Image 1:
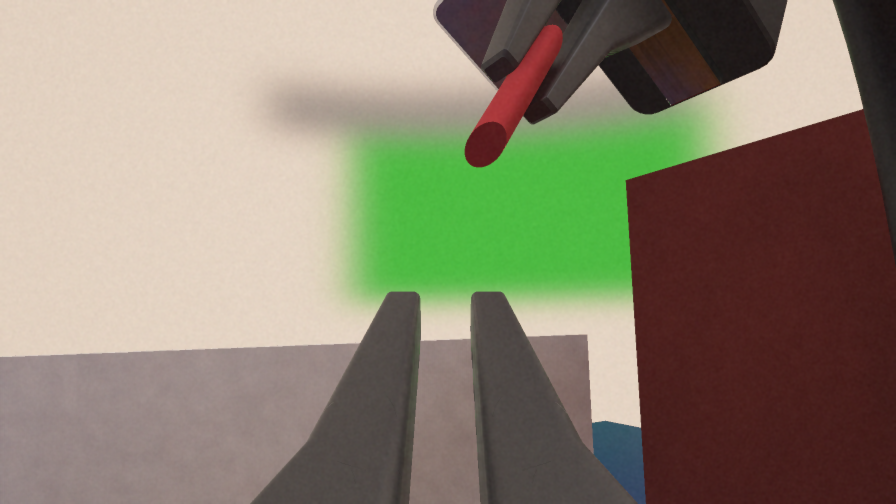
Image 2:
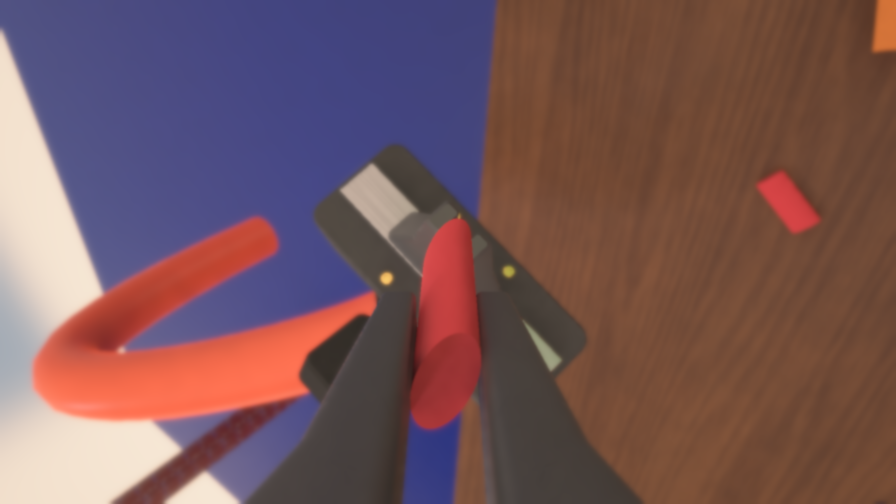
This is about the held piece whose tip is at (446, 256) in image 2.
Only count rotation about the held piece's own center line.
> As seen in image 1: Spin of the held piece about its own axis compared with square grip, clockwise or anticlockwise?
anticlockwise

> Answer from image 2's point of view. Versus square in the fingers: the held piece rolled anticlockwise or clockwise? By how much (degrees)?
19° clockwise

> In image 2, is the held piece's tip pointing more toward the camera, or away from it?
away

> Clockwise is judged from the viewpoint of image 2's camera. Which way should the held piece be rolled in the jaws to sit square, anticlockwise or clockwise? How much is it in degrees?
19° anticlockwise
